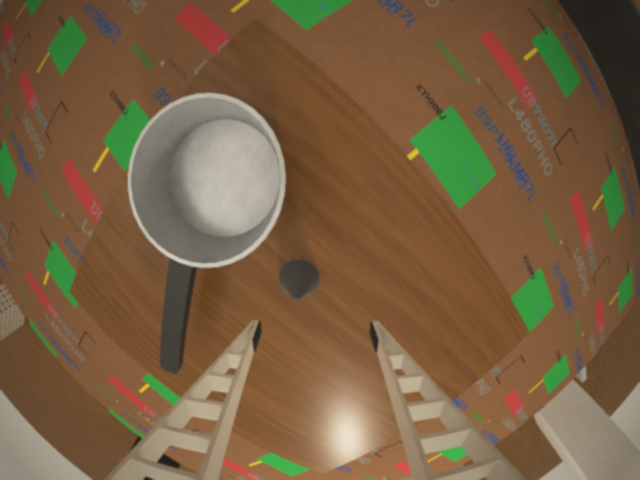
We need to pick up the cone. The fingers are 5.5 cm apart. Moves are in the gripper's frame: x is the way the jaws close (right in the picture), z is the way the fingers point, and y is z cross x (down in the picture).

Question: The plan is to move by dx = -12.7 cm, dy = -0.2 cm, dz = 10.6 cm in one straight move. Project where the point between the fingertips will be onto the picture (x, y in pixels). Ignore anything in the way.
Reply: (180, 254)

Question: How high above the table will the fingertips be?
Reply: 2.7 cm

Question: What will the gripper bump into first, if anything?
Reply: The pan

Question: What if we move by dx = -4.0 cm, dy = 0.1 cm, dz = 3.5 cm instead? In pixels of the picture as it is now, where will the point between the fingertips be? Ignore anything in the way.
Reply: (252, 296)

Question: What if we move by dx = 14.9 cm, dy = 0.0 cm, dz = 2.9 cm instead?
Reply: (518, 290)

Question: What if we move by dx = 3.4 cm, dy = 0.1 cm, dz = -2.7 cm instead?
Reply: (394, 361)

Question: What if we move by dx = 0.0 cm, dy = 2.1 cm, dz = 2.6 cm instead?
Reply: (315, 332)
